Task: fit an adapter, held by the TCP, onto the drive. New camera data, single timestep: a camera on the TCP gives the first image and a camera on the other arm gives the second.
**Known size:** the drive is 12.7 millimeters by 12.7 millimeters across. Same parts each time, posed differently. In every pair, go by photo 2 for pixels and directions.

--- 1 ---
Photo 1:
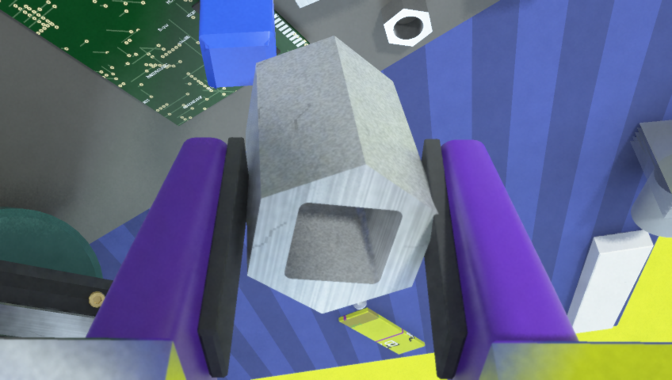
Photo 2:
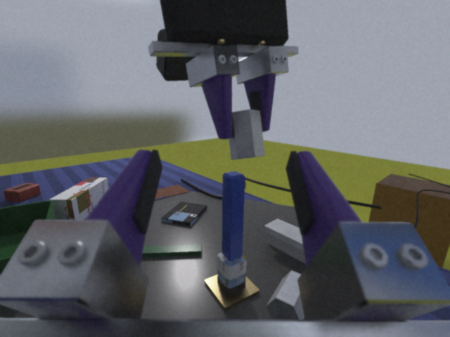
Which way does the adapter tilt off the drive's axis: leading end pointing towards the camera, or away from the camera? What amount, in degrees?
towards, 14 deg

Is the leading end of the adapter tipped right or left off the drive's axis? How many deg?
right, 9 deg

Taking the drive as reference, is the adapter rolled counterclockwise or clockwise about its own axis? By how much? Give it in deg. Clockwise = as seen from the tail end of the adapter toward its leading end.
clockwise, 13 deg

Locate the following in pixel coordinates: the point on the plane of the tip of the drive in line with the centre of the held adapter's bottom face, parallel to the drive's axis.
(247, 170)

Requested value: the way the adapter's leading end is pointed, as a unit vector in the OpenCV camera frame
[0.12, 0.99, 0.02]

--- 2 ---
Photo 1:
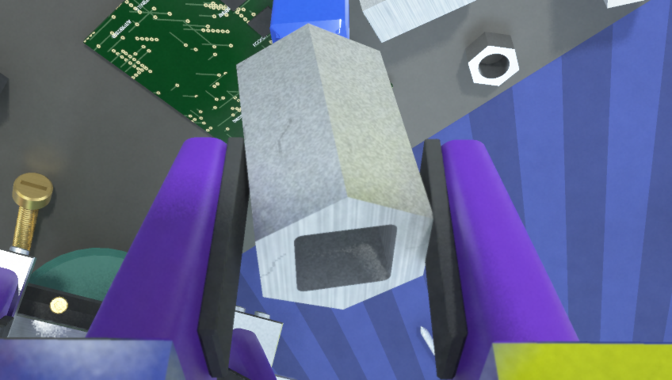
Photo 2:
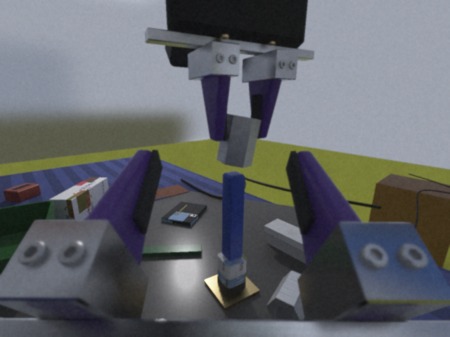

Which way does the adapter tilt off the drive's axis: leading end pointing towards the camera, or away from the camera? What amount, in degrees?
towards, 3 deg

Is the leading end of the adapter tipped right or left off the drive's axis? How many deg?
left, 10 deg

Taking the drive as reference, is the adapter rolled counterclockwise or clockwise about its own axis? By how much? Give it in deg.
clockwise, 5 deg

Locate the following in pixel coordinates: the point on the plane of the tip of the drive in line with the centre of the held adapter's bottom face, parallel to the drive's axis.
(233, 173)

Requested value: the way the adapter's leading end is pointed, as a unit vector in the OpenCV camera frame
[-0.18, 0.96, 0.23]

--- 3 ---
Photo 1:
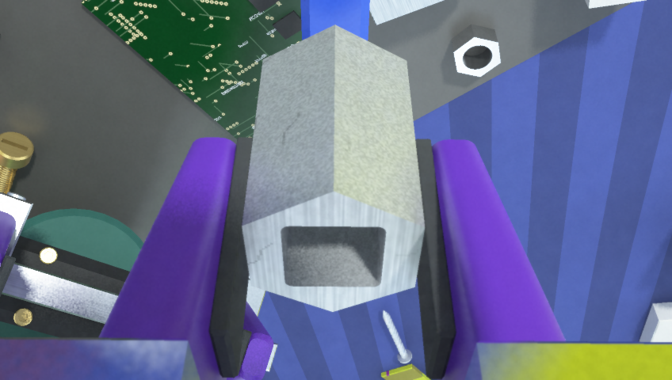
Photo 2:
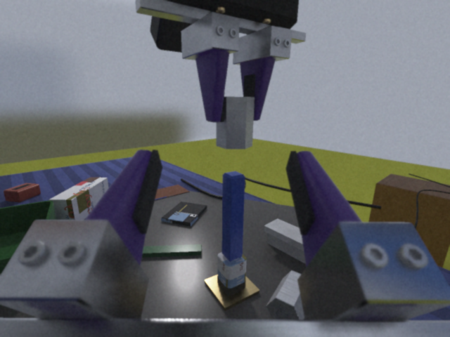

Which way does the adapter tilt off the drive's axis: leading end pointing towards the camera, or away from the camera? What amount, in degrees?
0 deg

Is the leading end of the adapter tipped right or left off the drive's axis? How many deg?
0 deg

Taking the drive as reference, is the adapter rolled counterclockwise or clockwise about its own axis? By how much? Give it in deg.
0 deg

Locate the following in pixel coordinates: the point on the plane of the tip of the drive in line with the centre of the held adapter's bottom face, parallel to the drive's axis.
(233, 173)

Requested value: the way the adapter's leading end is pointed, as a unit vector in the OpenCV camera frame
[-0.01, 0.96, 0.27]
